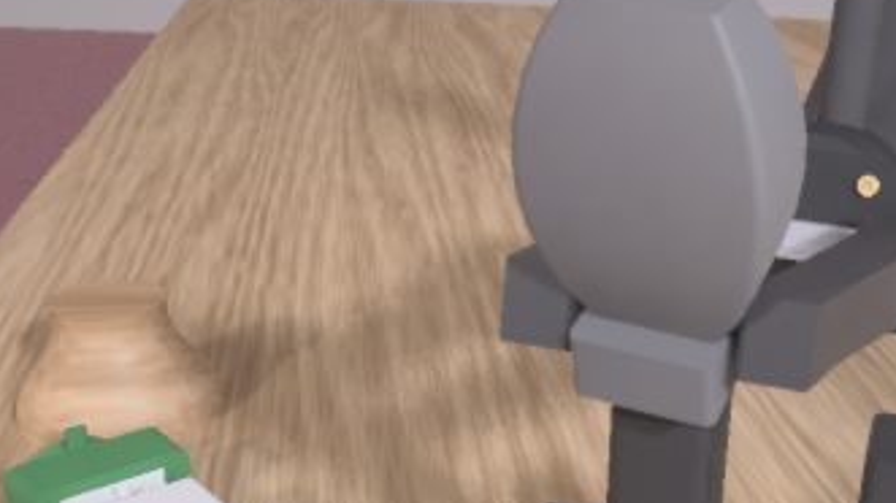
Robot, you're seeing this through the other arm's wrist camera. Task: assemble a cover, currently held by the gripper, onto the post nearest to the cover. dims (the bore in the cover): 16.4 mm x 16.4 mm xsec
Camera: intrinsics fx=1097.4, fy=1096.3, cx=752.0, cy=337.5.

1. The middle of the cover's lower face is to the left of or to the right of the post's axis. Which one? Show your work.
Leading end at (669, 364), post at (673, 399)
Gap along the axis ≈ 7.6 mm
Pushed straight on, it lands at (665, 413)
Its miss has a component of 6.8 px left
Scale that way ≈ 7.07 px/mm
Offset = 6.8 / 7.07 = 1.0 mm
So: Left

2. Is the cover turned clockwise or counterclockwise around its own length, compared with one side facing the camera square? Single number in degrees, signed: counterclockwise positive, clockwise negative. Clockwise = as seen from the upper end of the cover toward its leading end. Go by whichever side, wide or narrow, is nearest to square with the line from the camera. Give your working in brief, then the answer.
Across its leading end, its midline runs from (602, 348) to (737, 381)
Square to the camera, that would run from (596, 367) to (741, 362)
So it's rolled about 23° clockwise
So: -23

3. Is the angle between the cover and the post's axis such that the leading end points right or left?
Right

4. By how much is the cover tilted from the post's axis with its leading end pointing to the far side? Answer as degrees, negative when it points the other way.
+17

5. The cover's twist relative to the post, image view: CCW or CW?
CW

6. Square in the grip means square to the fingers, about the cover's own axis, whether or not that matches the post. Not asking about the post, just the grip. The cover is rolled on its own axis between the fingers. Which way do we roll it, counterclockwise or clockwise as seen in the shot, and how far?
Counterclockwise, 6°

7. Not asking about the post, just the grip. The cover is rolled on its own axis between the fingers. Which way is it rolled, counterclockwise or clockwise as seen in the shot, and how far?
Clockwise, 6°

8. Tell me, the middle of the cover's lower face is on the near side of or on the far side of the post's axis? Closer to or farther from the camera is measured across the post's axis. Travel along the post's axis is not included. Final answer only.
Near side

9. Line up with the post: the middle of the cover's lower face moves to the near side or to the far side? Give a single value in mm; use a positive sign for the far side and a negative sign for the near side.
+4.6

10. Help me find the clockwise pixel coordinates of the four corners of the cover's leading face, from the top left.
(630, 306), (760, 336), (712, 431), (572, 395)

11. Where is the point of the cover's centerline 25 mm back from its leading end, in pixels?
(663, 213)

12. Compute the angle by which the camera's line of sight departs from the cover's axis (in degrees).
48°

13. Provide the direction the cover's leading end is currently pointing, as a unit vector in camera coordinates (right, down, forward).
[-0.02, 0.76, 0.65]

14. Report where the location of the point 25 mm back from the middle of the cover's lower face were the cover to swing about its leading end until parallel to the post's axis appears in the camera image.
(681, 188)
